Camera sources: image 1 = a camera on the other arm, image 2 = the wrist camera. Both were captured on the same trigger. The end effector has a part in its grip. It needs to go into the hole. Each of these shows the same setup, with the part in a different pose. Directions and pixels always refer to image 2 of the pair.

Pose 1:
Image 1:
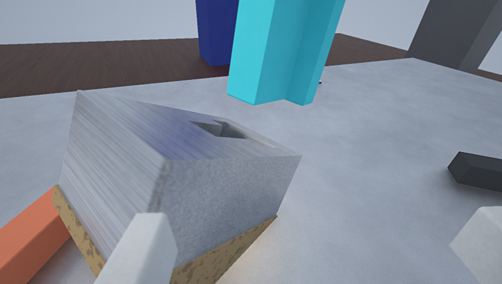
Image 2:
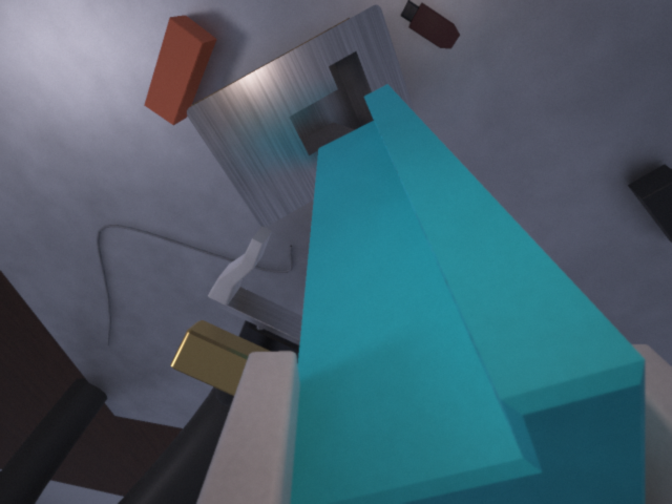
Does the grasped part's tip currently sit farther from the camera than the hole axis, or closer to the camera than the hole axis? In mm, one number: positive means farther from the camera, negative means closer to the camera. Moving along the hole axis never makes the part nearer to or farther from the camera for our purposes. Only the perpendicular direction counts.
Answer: 9.8
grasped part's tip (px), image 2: (363, 145)
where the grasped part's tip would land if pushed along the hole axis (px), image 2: (347, 138)

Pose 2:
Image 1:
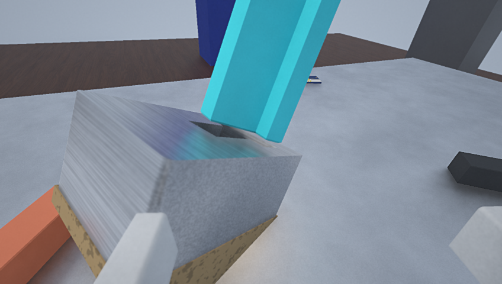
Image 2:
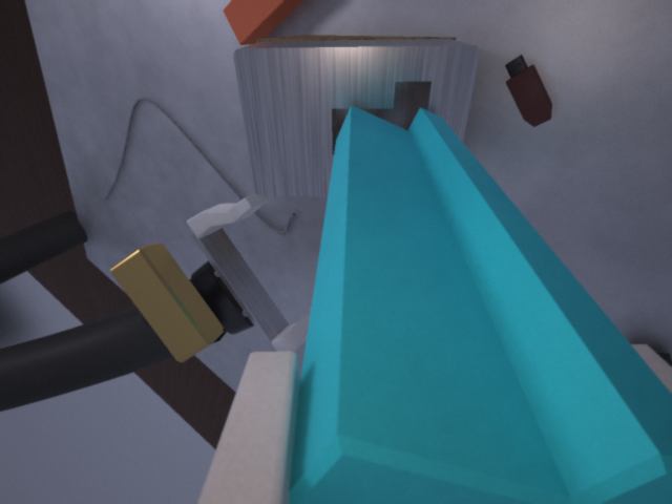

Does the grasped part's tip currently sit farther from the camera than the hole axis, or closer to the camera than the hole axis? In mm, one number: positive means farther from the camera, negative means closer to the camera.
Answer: 2.4
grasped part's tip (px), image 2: (382, 139)
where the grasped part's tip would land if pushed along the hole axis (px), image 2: (381, 137)

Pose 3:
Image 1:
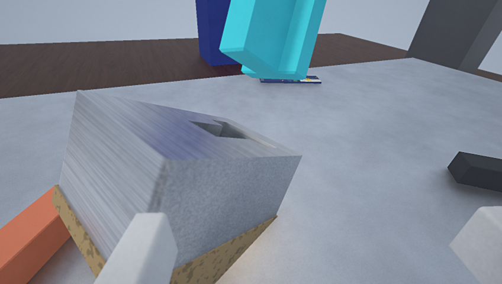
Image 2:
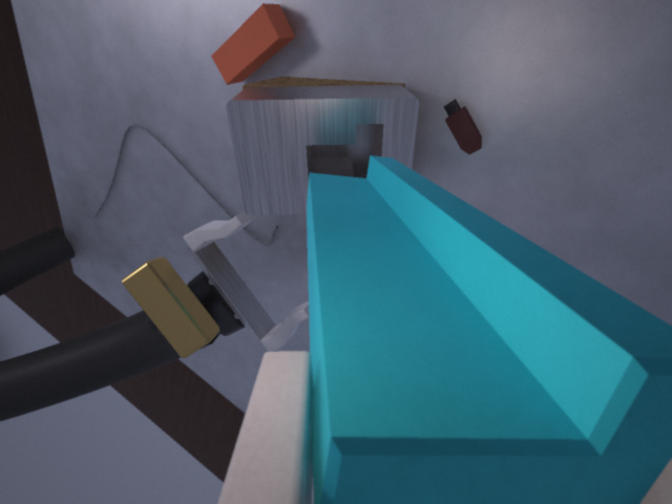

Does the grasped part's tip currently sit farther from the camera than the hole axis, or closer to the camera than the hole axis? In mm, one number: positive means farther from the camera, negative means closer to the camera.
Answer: 2.4
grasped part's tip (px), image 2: (347, 193)
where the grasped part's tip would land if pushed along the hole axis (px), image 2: (344, 166)
